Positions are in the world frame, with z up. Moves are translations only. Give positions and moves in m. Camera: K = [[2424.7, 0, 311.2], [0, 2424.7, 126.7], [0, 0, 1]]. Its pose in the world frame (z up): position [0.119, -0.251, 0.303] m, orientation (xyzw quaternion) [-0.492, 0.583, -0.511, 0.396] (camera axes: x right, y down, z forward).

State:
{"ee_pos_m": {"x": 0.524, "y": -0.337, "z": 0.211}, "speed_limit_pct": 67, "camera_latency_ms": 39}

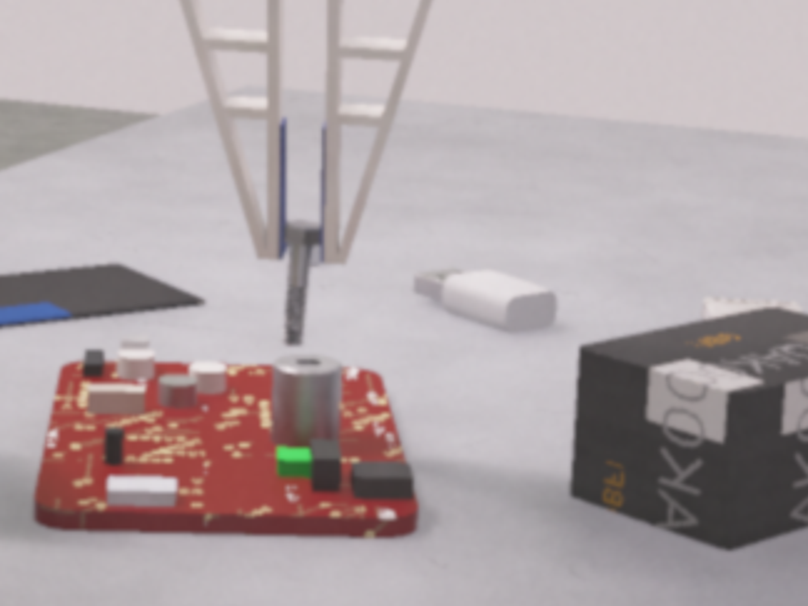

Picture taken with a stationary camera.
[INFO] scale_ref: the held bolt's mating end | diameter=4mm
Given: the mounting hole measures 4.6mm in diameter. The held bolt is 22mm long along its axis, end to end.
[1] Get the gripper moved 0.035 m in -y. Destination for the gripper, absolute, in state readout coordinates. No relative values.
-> {"x": 0.524, "y": -0.372, "z": 0.211}
